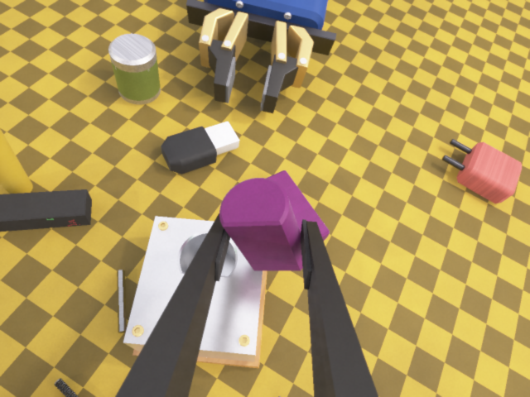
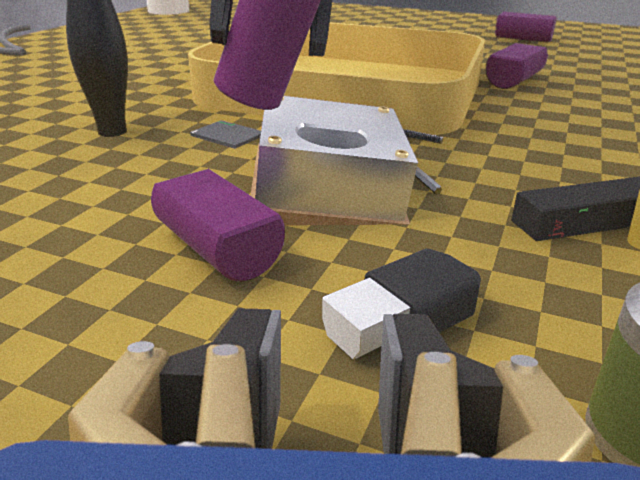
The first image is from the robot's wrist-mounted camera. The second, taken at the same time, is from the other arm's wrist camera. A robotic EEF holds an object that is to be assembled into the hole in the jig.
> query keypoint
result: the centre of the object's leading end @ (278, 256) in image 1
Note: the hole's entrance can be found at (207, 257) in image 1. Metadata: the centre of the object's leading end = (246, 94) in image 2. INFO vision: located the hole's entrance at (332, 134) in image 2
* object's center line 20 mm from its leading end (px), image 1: (269, 238)
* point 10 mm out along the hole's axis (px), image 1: (205, 250)
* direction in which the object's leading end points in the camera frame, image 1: [0.23, 0.51, 0.83]
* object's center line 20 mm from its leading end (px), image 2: (263, 45)
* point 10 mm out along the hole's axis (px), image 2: (336, 110)
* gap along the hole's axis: 11.7 mm
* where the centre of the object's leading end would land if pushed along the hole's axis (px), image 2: (244, 123)
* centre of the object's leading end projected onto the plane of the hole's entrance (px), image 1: (277, 264)

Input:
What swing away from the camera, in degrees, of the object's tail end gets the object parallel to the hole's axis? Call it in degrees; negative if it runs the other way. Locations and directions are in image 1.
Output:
-2.9

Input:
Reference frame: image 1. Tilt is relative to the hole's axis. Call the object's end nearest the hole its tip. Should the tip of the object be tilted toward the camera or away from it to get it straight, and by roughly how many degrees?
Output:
Away from the camera, 2.9°

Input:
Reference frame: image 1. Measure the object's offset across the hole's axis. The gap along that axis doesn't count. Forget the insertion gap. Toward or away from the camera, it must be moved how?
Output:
Away from the camera

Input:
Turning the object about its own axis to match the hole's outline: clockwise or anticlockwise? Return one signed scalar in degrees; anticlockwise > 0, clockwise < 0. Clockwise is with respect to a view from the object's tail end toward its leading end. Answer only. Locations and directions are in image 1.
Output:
0.0

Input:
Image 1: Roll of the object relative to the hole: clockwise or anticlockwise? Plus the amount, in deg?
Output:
0.0°

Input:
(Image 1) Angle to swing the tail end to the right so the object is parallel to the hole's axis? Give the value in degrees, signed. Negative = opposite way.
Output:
+14.8
